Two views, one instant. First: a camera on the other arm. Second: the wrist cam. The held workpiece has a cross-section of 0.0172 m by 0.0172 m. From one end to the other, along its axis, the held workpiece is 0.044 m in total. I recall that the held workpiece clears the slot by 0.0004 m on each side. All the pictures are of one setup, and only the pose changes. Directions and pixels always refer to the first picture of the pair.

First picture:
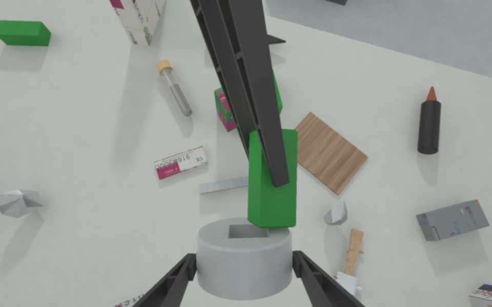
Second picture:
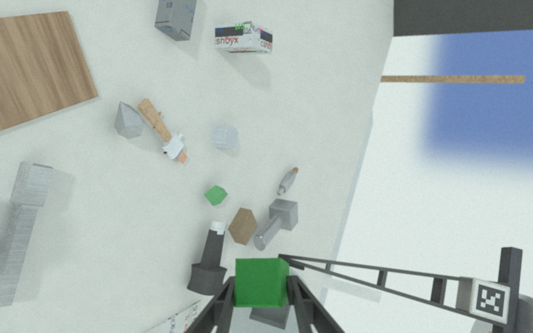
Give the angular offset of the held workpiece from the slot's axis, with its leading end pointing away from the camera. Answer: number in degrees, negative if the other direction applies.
-8
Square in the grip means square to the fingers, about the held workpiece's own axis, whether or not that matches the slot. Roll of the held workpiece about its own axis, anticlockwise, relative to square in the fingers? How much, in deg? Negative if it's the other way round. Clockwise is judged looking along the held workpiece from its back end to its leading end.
-1
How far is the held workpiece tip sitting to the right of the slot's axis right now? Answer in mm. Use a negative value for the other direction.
10
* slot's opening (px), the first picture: (248, 230)
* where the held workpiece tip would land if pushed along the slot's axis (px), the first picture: (270, 228)

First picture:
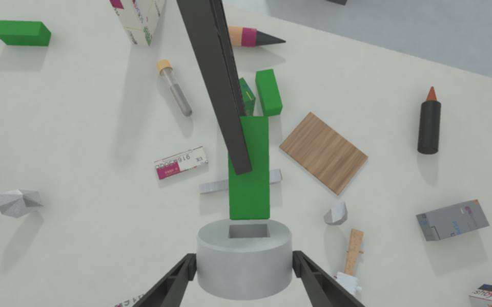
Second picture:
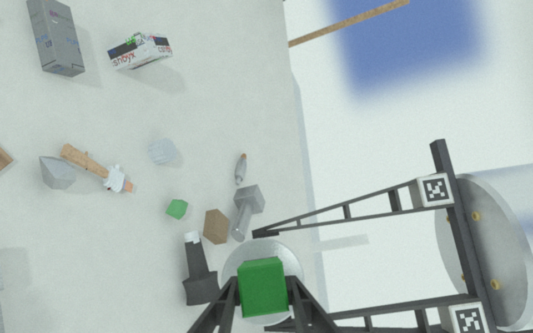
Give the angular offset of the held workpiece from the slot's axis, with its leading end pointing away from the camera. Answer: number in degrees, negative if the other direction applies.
0
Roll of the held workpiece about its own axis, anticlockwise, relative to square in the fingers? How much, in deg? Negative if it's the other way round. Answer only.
7
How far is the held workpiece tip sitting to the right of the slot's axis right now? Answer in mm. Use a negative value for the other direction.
0
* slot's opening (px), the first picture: (248, 230)
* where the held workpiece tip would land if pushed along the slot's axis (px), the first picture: (249, 230)

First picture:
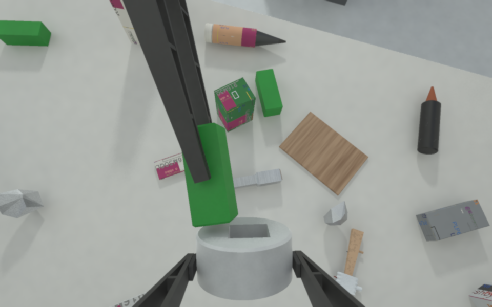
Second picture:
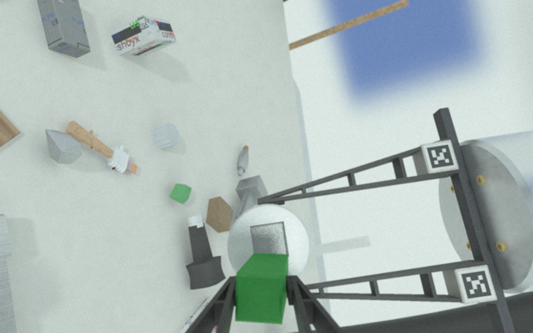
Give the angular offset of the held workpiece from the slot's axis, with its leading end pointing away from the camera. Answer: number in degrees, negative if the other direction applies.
-9
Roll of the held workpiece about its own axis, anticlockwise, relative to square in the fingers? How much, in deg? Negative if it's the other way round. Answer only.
-2
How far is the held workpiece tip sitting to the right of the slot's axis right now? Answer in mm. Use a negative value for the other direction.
-14
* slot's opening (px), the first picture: (248, 230)
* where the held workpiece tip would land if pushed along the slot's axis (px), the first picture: (217, 230)
